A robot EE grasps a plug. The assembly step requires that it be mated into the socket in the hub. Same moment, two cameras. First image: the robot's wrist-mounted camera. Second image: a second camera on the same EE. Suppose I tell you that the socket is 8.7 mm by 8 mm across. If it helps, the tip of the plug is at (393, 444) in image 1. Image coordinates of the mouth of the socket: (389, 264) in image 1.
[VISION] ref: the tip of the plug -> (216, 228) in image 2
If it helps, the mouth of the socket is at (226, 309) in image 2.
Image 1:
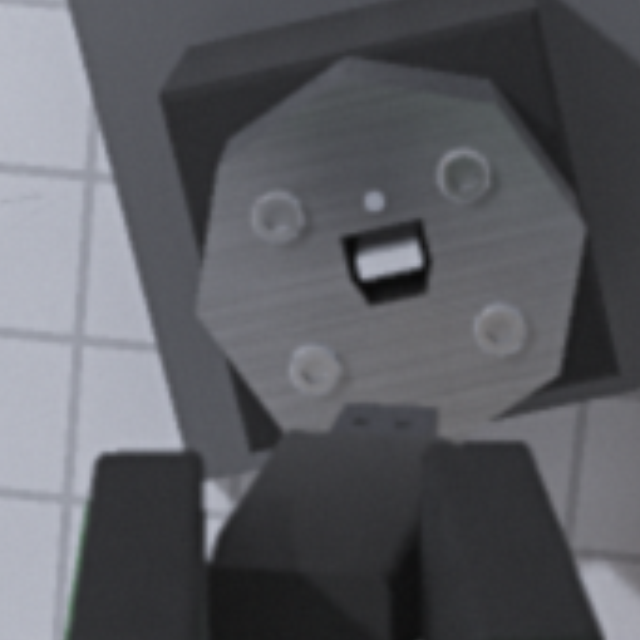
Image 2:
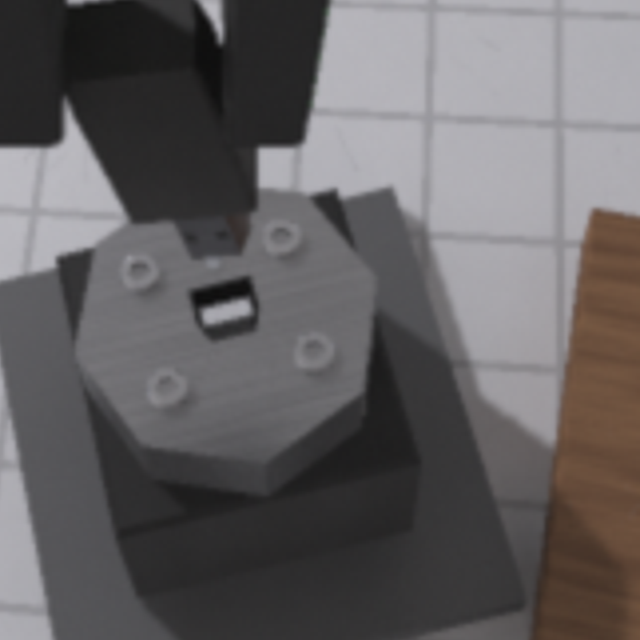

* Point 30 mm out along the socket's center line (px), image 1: (386, 351)
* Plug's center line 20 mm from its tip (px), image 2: (177, 144)
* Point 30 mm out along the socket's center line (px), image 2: (214, 212)
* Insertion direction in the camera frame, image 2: [0.09, 0.50, 0.86]
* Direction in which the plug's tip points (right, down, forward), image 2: [0.23, 0.51, 0.83]
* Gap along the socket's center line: 38.1 mm
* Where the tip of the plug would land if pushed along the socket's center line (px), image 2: (232, 351)
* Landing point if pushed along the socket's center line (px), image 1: (396, 319)
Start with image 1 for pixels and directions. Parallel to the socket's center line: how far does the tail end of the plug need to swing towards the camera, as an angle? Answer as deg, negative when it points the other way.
-1
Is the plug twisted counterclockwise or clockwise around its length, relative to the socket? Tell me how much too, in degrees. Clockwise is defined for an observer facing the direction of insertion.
13° clockwise
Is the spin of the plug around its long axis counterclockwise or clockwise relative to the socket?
Clockwise
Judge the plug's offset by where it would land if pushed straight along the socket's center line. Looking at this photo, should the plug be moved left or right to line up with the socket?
It should be moved left.
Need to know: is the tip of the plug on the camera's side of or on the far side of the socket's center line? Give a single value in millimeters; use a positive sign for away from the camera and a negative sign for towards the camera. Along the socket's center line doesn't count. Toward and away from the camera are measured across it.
5.8
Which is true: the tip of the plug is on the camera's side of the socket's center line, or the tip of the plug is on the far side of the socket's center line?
Far side
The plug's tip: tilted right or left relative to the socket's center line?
Right
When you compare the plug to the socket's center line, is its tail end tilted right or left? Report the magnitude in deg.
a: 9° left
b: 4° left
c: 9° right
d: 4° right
a
